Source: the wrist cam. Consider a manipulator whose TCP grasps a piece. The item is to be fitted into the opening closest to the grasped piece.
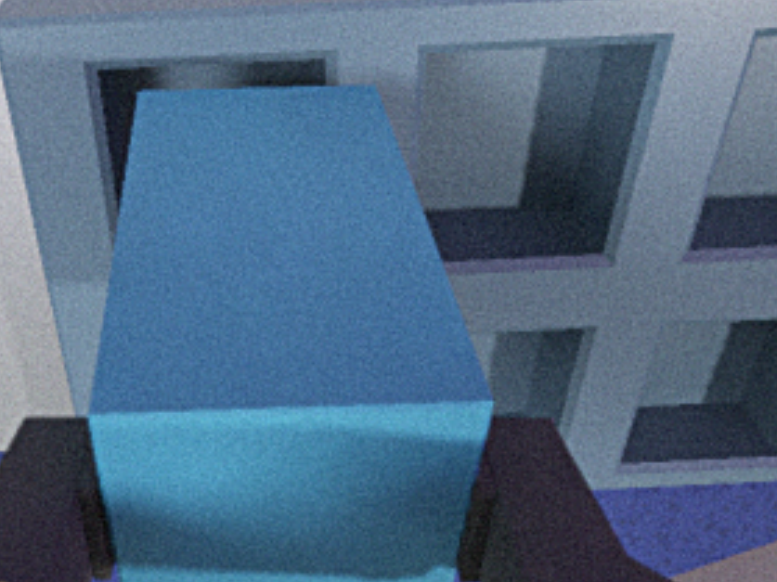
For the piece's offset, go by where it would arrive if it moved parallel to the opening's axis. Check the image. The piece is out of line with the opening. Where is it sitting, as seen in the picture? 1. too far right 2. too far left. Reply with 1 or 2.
1

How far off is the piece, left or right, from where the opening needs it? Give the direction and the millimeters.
7.4 mm right

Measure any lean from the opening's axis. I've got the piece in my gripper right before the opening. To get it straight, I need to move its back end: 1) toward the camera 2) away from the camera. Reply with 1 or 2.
1
